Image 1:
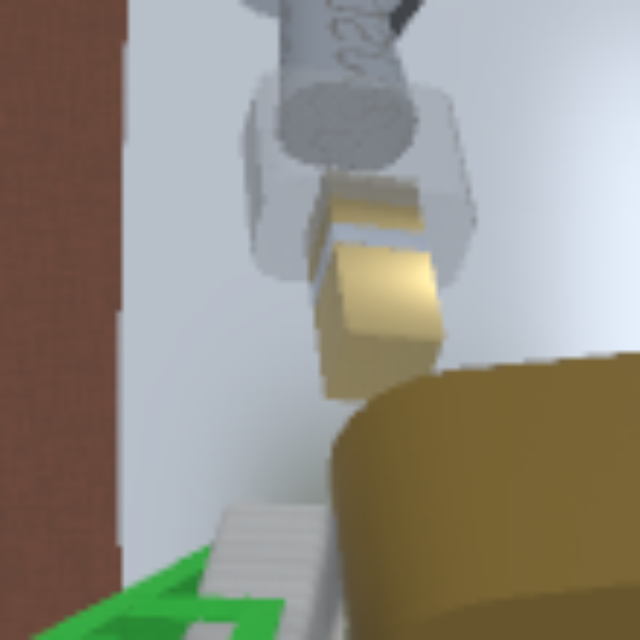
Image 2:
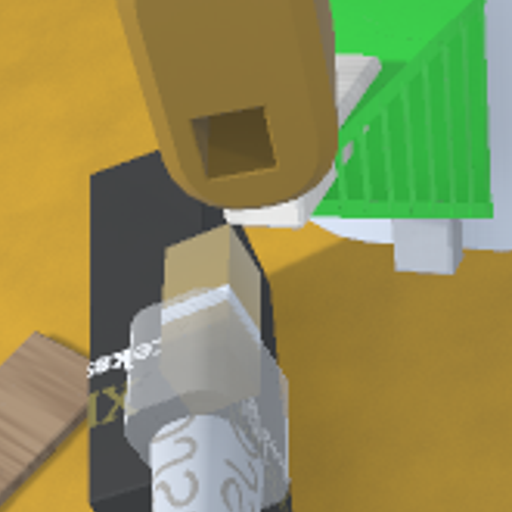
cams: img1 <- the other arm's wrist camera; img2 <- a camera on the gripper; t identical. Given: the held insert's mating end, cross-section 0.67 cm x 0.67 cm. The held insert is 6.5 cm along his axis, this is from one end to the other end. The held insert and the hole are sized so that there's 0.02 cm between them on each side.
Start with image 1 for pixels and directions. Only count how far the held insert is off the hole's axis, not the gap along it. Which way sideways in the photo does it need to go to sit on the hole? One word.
right
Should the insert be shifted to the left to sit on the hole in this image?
No
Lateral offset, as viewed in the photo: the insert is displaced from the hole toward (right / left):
Left
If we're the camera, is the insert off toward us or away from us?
away from us
